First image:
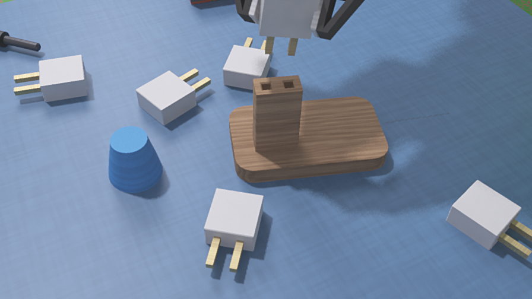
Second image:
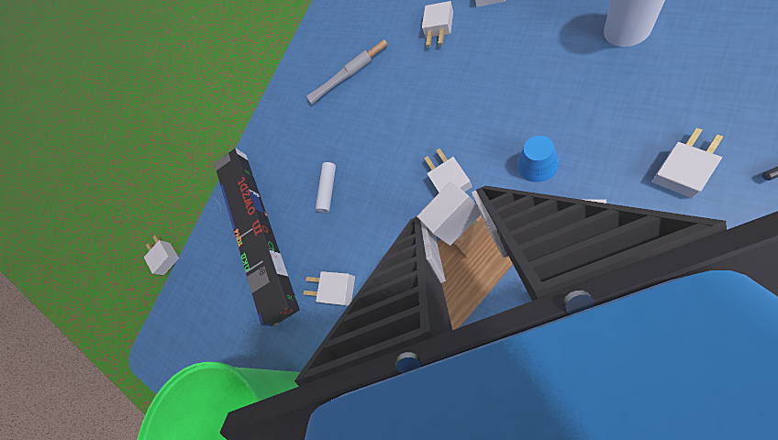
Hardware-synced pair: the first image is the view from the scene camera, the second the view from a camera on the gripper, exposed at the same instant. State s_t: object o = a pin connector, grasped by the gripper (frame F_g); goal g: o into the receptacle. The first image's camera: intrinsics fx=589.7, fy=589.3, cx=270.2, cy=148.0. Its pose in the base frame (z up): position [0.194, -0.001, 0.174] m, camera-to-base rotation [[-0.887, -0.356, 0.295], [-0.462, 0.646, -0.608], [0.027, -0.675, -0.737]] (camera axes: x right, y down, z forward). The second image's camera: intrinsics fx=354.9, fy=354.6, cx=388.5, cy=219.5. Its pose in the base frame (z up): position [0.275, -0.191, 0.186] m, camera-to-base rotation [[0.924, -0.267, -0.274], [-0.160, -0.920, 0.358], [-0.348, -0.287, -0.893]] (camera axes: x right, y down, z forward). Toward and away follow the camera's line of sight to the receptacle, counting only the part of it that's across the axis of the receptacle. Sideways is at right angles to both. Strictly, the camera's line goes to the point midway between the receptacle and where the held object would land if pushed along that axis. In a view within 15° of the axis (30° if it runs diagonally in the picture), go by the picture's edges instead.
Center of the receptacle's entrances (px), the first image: (277, 84)
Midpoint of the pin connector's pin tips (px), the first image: (279, 52)
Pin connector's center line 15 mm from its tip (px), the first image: (285, 19)
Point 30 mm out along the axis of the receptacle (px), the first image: (281, 12)
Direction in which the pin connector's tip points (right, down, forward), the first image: [-0.12, 0.59, 0.80]
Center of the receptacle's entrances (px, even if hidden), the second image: (461, 225)
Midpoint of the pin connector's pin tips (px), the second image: (467, 229)
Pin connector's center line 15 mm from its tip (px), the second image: (455, 218)
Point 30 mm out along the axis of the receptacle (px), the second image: (448, 202)
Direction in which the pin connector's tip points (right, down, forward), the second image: [0.48, 0.29, 0.83]
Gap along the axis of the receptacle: 9.5 mm
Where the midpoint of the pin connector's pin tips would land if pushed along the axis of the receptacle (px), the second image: (470, 235)
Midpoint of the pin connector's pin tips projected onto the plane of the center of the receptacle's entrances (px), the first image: (278, 73)
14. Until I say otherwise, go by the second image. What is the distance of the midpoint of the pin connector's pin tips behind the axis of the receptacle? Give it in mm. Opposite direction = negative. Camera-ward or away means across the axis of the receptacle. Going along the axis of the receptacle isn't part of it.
-6.0
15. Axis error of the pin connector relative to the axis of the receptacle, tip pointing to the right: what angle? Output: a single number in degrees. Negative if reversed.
7
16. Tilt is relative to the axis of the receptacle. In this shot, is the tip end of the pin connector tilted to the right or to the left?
It's tilted to the right.
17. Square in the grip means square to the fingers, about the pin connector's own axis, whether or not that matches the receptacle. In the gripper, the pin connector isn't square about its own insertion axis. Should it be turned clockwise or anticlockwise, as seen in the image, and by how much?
clockwise, 21°
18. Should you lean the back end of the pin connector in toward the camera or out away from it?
toward
